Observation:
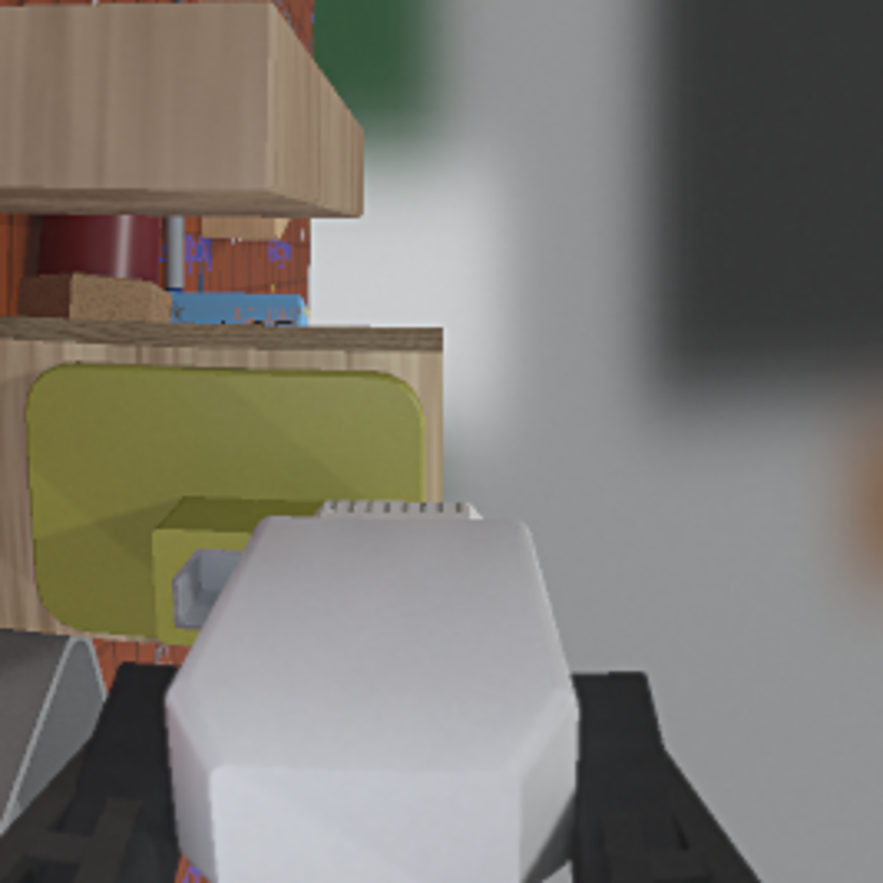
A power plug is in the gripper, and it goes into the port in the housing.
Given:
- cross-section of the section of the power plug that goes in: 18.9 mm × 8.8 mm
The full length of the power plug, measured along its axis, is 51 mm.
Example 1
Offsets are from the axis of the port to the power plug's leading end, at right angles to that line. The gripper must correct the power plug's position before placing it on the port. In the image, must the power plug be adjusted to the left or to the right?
To the left

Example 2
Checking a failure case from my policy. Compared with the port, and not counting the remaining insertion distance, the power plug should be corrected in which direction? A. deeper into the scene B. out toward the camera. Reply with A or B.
A

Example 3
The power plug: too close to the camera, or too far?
Too close

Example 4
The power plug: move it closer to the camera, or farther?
Farther
